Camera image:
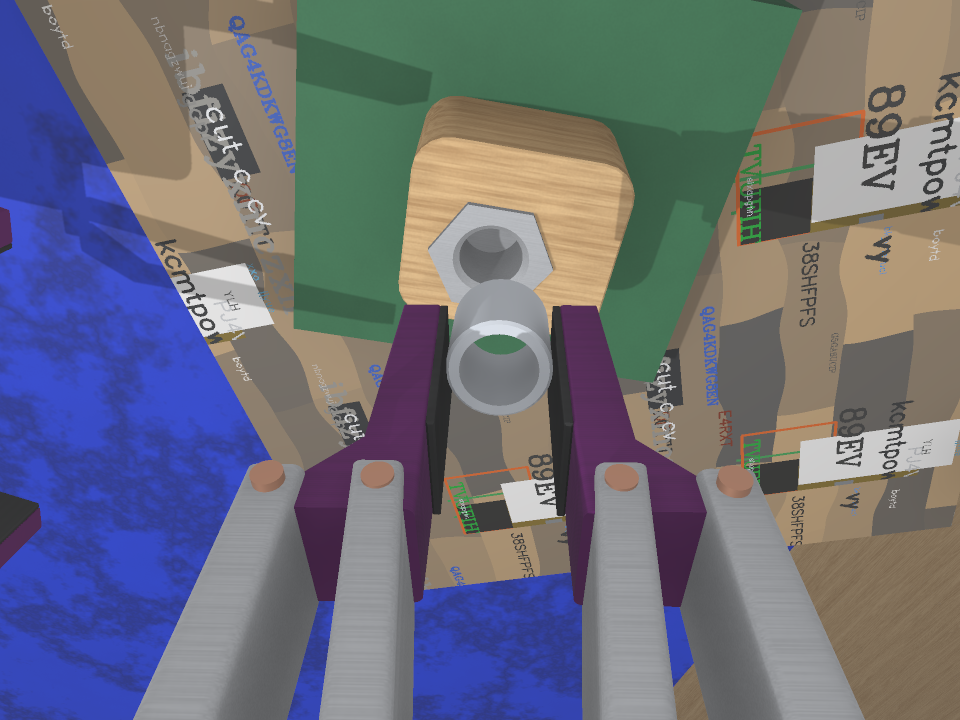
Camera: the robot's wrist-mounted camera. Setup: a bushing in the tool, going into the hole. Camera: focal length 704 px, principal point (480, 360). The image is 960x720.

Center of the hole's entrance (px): (490, 260)
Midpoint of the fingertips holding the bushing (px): (499, 350)
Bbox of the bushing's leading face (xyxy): [454, 279, 547, 364]
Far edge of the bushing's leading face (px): (499, 364)
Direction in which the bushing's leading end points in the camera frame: [0.04, -0.44, 0.90]
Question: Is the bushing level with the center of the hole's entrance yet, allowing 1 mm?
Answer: No
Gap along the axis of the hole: 73.1 mm
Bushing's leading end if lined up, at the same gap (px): (486, 410)
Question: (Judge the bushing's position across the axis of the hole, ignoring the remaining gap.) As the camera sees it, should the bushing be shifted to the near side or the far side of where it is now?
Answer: the far side
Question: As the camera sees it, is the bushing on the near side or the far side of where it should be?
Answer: the near side
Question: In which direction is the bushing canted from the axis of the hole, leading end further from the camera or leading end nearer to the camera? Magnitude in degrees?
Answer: 10° further
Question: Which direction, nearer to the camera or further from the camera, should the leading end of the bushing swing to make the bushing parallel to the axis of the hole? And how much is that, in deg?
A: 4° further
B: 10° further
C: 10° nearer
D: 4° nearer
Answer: C
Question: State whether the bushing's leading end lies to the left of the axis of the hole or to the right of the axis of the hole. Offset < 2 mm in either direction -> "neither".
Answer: Right
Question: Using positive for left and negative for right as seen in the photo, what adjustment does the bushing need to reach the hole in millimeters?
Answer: +2.9 mm
